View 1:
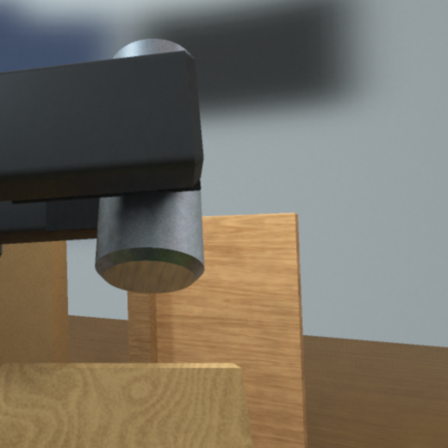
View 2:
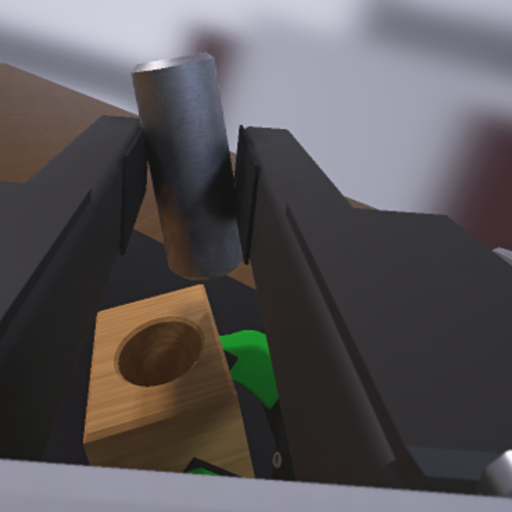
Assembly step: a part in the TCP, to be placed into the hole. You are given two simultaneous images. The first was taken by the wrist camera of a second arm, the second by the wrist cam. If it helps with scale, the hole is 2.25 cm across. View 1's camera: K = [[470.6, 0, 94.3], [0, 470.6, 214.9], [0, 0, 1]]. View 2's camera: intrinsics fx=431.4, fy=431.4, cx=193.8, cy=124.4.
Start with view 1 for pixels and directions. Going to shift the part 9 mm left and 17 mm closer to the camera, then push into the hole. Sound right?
Not yet. That move goes the wrong way. Tilt the part's rear end 3.9° left, pivoting on its tip. Move the part 9 mm left and 17 mm farther from the camera. Then slide it straight in.
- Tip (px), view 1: (148, 278)
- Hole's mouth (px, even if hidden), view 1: (107, 379)
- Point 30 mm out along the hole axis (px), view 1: (106, 252)
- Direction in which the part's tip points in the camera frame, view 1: [-0.07, 0.88, -0.47]
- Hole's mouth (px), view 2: (159, 348)
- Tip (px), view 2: (208, 262)
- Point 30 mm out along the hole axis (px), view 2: (133, 247)
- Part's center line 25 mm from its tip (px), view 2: (192, 177)
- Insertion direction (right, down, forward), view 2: [0.20, 0.95, 0.23]
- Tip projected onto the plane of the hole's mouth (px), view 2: (218, 311)
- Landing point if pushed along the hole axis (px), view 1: (153, 359)
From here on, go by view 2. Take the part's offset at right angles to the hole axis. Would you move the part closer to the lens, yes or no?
Yes
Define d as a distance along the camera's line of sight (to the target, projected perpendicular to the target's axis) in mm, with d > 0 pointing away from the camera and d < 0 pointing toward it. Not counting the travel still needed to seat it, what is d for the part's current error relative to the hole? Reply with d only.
8
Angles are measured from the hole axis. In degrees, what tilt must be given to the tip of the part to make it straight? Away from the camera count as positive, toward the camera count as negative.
+3.7°
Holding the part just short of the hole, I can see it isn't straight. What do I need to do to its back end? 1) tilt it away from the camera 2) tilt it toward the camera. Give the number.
2
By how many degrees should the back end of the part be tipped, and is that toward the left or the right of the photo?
2.1°, toward the left.
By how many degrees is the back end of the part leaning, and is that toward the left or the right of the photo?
2.1°, toward the right.
